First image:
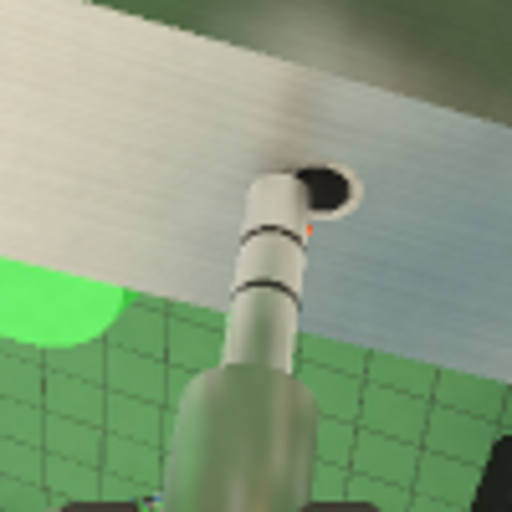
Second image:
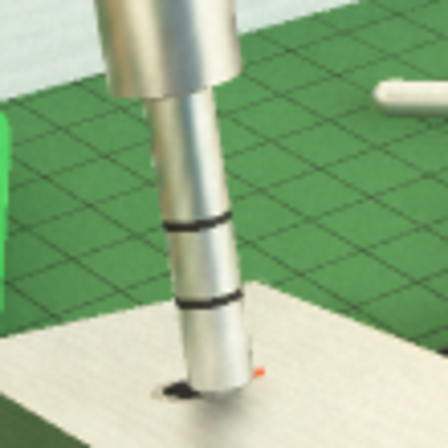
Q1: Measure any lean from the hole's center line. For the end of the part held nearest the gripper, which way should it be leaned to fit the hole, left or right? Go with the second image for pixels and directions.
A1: right
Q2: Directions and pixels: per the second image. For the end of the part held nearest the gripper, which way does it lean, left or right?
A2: left
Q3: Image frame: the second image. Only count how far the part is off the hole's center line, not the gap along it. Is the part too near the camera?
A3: Yes
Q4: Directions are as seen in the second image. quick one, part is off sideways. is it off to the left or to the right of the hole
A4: to the right
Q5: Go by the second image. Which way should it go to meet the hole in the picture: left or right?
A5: Left
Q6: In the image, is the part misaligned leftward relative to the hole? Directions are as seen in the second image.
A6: No
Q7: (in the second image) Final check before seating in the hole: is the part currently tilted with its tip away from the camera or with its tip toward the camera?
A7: It is tilted with its tip 3° away from the camera.
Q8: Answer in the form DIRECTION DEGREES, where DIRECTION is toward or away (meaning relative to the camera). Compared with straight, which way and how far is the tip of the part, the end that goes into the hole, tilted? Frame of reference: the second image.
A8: away 3
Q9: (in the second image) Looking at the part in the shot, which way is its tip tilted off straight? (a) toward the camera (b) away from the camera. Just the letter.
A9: b
